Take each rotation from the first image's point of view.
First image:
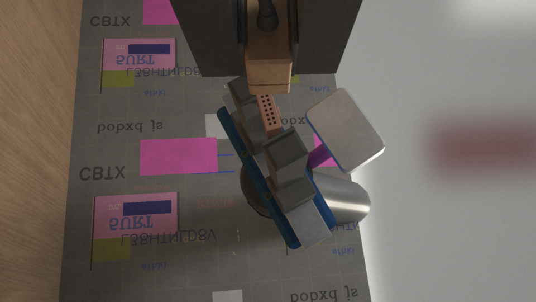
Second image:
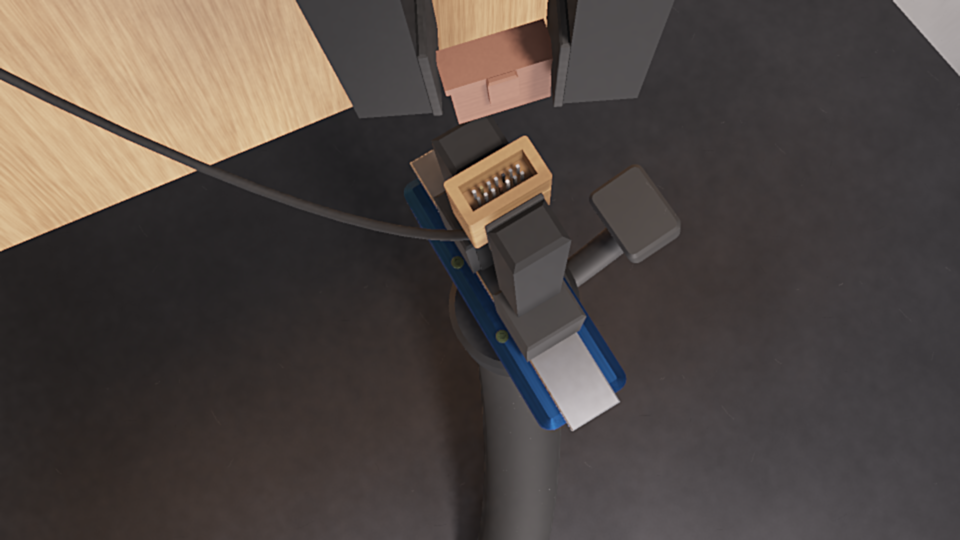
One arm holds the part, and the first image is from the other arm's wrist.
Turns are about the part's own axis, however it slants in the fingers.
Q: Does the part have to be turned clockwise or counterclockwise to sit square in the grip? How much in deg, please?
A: Counterclockwise, 13°

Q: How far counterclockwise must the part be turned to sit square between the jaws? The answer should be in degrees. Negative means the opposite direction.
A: 13
